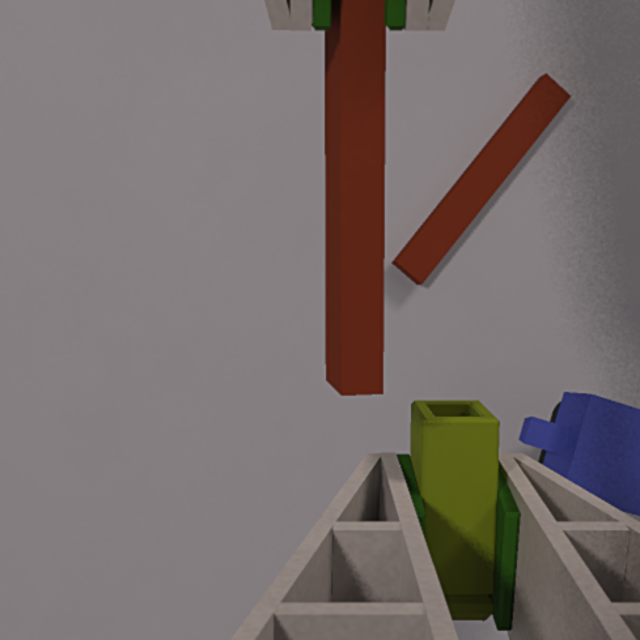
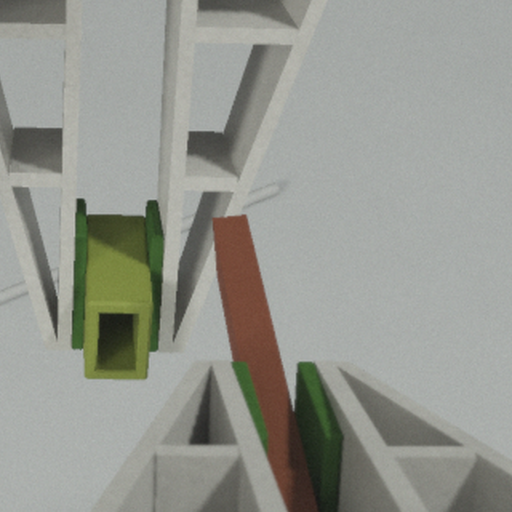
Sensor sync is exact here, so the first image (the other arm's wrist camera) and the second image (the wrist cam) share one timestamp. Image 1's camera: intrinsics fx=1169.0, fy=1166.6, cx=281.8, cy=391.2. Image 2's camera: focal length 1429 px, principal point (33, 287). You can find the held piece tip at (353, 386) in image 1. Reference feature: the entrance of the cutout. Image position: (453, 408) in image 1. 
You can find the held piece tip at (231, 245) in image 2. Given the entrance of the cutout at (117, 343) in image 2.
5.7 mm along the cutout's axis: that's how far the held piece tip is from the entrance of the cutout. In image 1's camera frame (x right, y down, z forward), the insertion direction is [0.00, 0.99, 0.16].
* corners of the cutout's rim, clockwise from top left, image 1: (425, 402), (469, 402), (483, 416), (436, 416)
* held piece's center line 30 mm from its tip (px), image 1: (354, 76)
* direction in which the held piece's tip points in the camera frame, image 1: [0.01, 0.98, 0.20]
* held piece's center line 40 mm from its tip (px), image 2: (274, 446)
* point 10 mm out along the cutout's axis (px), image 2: (119, 389)
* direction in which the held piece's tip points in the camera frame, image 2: [0.01, -0.52, 0.85]
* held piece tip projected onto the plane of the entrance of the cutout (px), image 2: (227, 221)
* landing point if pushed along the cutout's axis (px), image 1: (353, 442)
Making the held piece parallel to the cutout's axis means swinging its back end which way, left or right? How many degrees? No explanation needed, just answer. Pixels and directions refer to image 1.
0 deg
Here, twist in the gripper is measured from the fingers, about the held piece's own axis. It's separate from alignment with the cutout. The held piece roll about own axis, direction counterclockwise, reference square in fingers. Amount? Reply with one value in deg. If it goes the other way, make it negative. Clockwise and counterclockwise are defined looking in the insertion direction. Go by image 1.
7
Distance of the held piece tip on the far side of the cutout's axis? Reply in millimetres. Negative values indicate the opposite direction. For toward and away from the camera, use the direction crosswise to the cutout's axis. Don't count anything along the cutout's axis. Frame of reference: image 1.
-20.5
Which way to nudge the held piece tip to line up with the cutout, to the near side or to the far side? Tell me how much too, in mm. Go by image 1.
far side, 20.5 mm
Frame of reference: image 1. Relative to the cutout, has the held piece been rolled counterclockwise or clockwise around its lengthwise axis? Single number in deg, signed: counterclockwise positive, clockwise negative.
8
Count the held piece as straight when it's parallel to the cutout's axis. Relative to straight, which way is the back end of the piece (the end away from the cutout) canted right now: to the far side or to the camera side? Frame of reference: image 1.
Camera side
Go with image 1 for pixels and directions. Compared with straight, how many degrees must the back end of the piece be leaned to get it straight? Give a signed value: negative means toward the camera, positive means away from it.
+2°
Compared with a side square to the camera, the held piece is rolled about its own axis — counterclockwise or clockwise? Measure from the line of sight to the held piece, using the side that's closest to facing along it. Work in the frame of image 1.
counterclockwise
